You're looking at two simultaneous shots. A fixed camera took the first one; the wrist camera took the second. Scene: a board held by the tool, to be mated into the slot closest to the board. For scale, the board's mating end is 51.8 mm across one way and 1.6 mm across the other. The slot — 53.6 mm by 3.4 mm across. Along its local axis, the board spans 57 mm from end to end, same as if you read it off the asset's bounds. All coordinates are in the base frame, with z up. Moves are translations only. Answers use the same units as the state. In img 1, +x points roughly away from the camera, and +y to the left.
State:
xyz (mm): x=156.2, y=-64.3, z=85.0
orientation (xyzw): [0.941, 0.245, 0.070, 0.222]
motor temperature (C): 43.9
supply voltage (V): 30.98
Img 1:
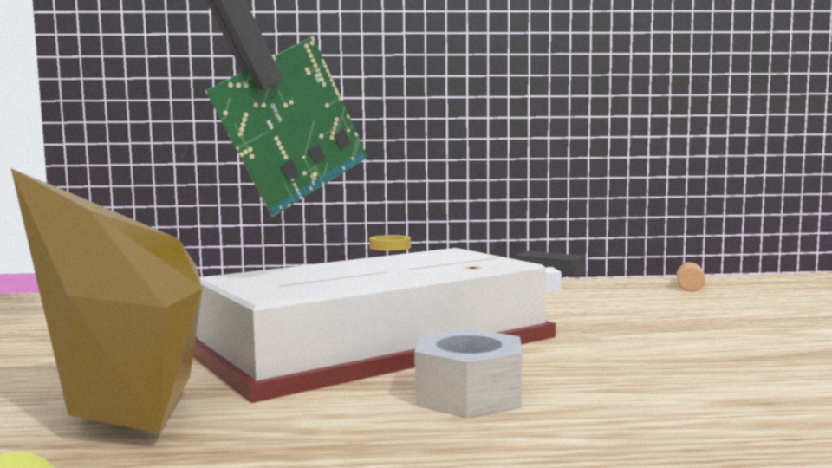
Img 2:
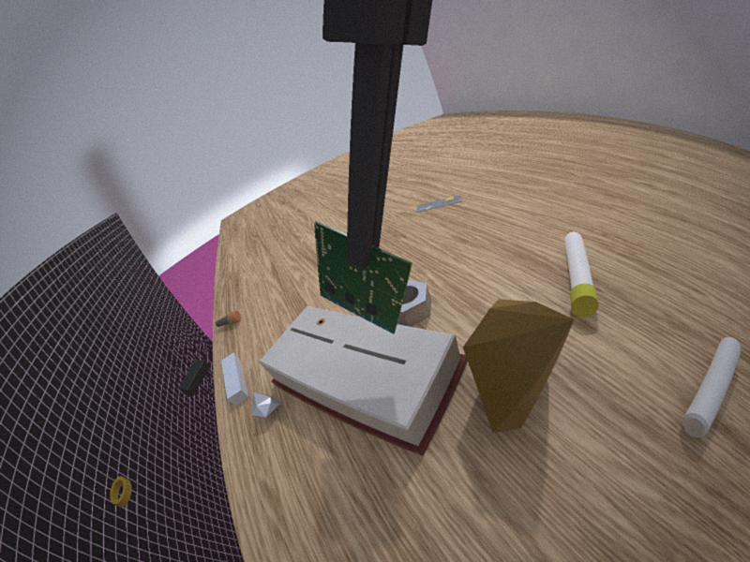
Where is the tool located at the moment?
x=156.2, y=-64.3, z=85.0

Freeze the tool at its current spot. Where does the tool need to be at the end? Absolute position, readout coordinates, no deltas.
x=156.2, y=-64.3, z=85.0
